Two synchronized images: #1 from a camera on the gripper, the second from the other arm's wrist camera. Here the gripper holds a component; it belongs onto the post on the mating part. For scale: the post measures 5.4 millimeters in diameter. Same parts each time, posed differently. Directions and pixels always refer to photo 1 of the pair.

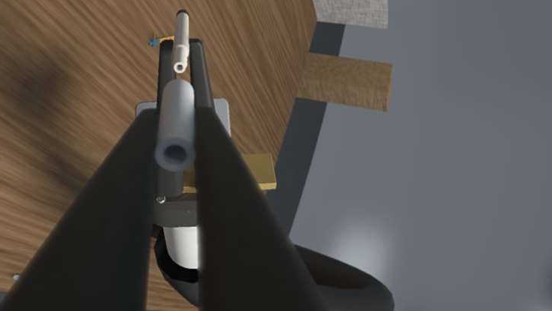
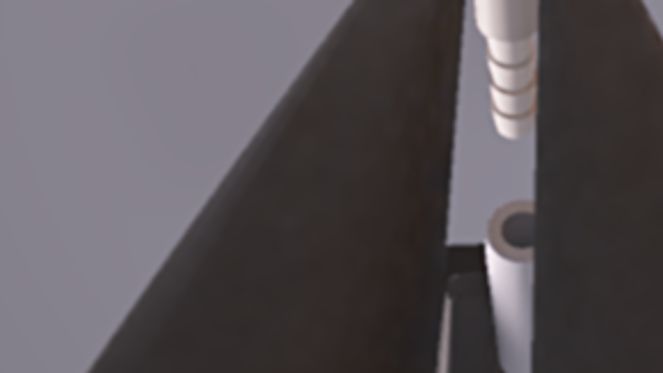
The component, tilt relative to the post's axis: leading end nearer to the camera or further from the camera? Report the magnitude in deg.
0°

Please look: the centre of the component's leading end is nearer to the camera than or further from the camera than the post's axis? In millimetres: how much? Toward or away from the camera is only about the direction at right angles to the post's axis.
0 mm

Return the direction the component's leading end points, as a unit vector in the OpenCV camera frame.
[0.00, -0.46, 0.89]

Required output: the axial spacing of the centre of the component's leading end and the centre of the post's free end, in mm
23 mm

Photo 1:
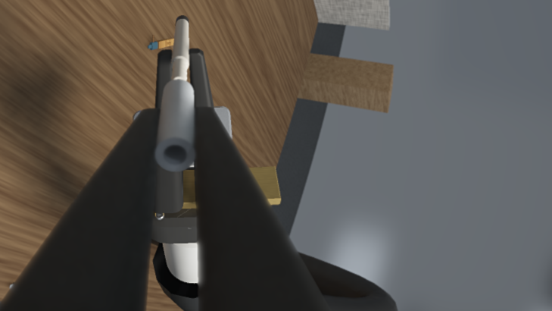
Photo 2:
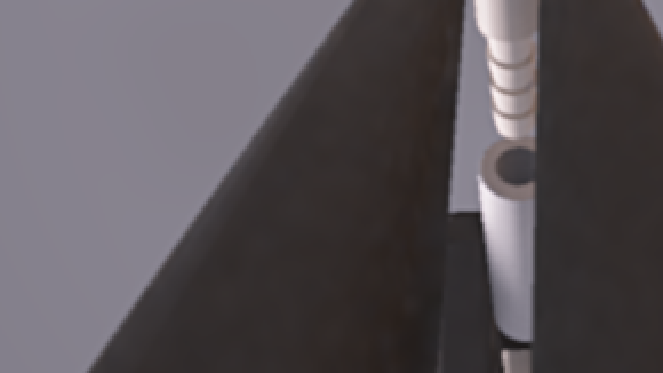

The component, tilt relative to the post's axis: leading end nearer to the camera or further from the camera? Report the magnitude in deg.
0°

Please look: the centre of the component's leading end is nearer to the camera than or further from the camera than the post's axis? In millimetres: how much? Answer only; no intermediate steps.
0 mm

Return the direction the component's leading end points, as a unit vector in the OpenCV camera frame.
[0.00, -0.46, 0.89]

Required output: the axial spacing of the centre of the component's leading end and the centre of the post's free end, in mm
9 mm

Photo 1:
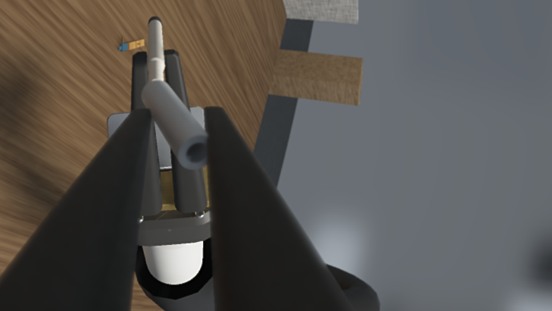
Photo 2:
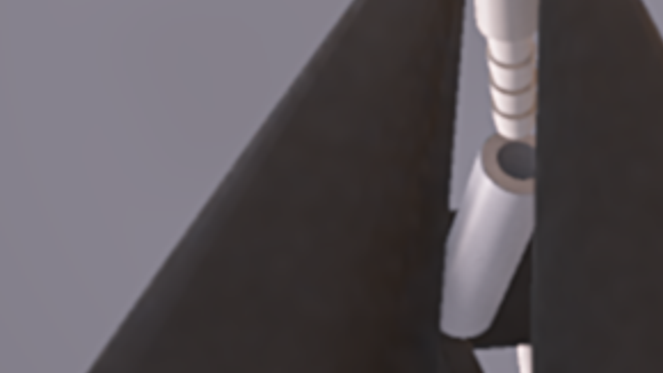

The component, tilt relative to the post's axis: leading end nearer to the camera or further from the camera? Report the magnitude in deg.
0°

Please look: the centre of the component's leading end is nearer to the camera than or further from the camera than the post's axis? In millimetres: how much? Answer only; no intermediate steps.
0 mm

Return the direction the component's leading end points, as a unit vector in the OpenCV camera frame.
[-0.33, -0.44, 0.83]

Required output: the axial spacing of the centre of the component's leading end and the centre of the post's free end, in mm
8 mm
